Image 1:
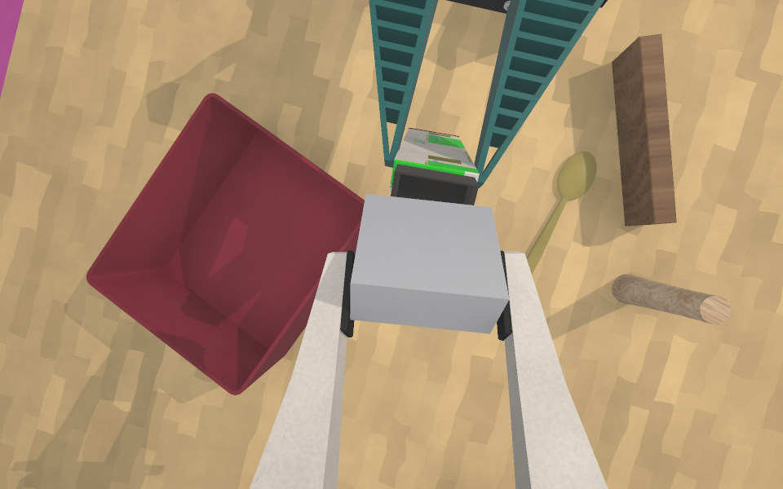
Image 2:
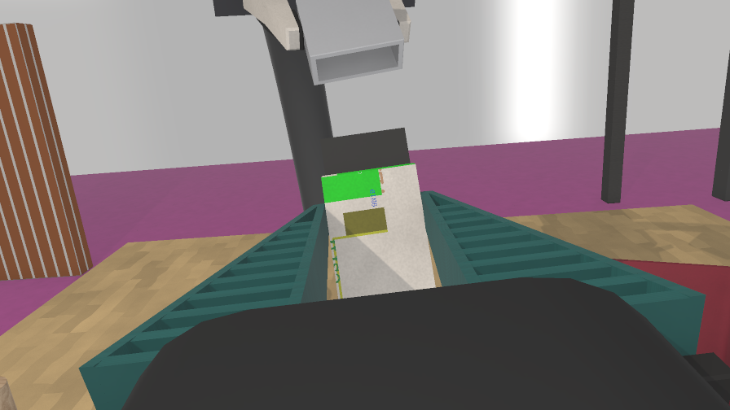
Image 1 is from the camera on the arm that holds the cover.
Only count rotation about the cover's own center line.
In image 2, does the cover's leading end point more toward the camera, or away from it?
toward

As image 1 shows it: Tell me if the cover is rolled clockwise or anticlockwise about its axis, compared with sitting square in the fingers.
clockwise

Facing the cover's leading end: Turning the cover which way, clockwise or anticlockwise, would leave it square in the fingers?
clockwise

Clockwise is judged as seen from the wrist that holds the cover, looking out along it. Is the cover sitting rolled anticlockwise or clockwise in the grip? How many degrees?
clockwise, 9°
